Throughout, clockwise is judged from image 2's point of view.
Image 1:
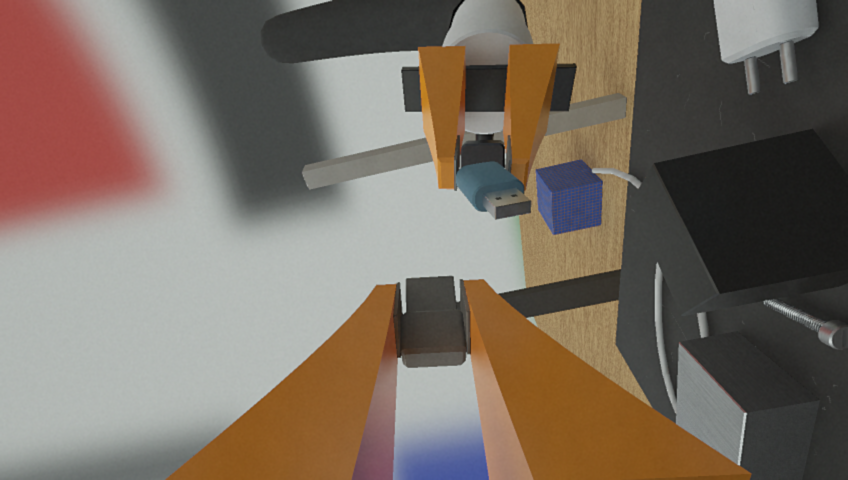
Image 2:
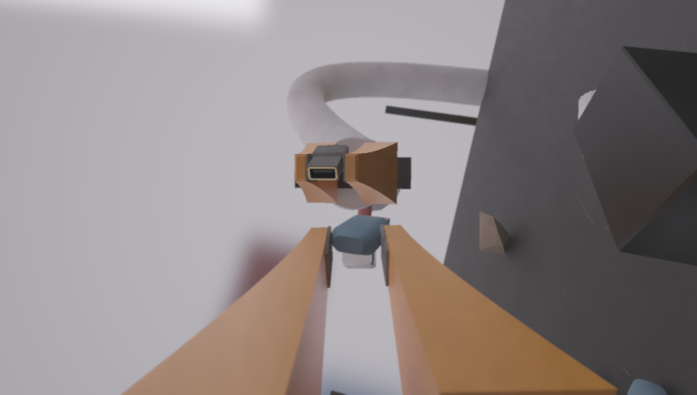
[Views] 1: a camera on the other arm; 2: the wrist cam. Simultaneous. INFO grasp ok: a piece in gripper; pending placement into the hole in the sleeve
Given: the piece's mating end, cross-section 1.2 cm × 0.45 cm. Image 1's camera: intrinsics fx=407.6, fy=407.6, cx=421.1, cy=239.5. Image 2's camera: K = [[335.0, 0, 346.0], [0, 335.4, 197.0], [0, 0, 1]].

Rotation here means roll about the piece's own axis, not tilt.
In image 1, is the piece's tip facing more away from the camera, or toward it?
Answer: toward

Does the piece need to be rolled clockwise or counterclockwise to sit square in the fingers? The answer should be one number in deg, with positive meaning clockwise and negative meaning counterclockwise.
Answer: -4.5
